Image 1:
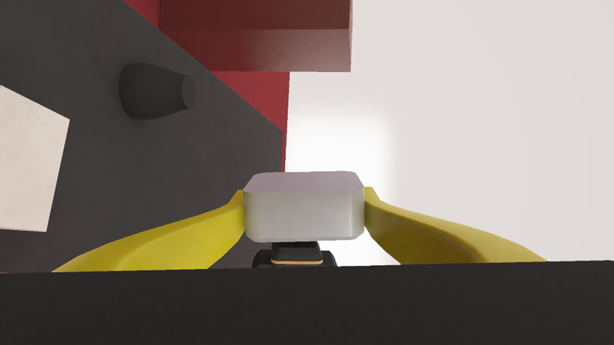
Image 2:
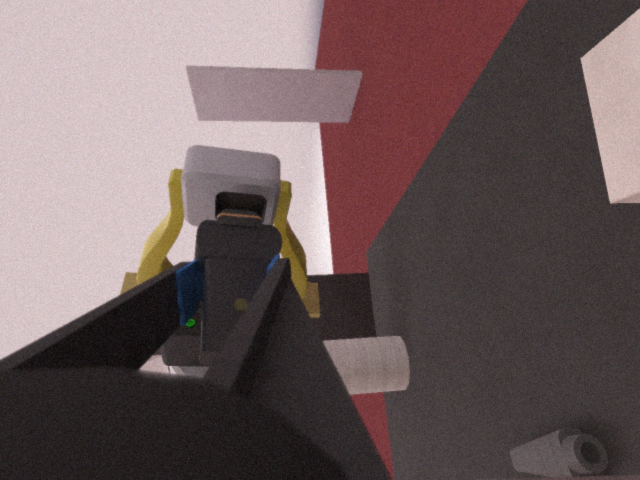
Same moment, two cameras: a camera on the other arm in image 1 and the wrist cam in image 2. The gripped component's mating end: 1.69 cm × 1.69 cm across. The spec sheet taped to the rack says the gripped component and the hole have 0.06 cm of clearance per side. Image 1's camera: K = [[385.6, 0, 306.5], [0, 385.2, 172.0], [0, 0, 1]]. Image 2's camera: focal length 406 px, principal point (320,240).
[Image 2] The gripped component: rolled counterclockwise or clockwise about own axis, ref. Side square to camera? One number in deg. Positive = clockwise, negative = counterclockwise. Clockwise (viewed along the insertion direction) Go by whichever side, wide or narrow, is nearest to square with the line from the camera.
7.7
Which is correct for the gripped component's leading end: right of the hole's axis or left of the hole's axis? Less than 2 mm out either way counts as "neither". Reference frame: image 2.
neither
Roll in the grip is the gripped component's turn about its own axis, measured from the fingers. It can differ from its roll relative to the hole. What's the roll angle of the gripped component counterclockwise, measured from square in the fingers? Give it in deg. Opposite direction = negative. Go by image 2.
-19.1
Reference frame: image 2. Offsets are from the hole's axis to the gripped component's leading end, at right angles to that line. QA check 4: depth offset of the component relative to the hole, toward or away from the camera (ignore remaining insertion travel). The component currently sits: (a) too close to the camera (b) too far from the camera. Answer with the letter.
b
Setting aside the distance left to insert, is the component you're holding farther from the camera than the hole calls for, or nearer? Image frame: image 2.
Farther
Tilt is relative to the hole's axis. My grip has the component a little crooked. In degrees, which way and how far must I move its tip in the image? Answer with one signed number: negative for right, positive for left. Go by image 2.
-3.8°
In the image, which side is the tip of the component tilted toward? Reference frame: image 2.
Left
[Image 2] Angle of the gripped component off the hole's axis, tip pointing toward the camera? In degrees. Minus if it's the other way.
0.1
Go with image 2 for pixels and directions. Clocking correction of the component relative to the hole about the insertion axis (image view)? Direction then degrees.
CCW 4.3 deg
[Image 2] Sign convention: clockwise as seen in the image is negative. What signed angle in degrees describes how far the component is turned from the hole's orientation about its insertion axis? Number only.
-4.3
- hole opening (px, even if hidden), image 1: (293,227)
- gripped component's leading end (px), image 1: (296,240)
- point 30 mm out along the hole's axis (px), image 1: (296,307)
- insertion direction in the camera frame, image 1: [-0.03, -0.98, -0.18]
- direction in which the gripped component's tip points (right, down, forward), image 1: [0.04, -0.98, -0.18]
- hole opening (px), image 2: (240,209)
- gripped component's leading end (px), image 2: (237,220)
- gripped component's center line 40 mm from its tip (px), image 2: (238,311)
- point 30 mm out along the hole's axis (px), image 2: (236,273)
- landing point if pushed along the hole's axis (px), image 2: (238,211)
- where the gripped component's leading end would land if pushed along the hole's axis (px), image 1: (296,228)
